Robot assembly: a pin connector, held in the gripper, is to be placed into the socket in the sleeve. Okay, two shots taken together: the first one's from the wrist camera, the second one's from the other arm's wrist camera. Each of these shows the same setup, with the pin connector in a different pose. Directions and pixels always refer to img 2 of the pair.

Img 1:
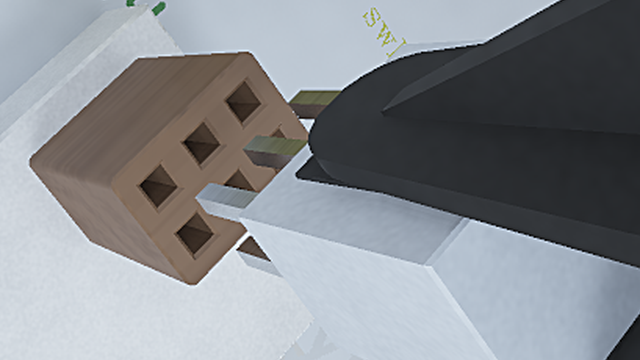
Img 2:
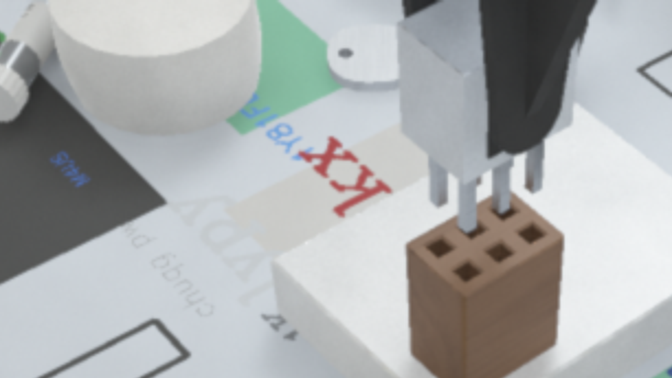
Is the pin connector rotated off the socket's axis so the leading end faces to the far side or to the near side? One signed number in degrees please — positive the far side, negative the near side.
0

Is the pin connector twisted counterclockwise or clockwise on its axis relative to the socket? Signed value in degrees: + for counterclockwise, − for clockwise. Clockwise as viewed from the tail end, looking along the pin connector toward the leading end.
0

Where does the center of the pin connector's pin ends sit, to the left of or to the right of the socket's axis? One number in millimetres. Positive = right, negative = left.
0

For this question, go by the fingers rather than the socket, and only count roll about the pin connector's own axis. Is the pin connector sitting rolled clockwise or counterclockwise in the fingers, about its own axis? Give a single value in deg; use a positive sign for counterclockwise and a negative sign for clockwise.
0

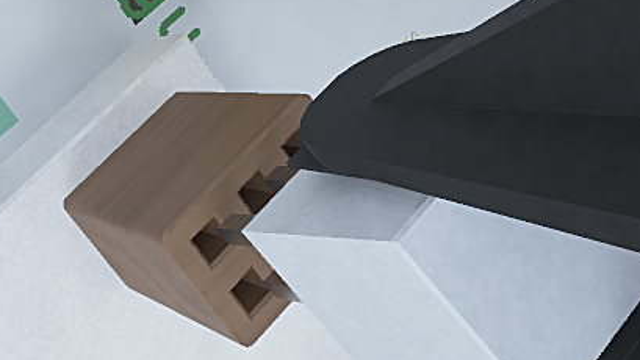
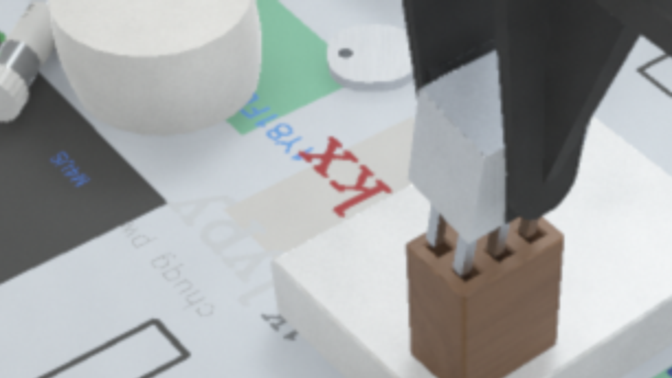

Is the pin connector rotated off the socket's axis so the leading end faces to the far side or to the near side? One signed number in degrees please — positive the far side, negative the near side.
8

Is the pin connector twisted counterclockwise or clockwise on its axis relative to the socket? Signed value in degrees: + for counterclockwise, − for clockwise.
0

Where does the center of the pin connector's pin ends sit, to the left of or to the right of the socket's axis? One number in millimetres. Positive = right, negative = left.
-1

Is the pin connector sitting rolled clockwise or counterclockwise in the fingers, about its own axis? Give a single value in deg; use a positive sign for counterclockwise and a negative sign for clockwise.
0
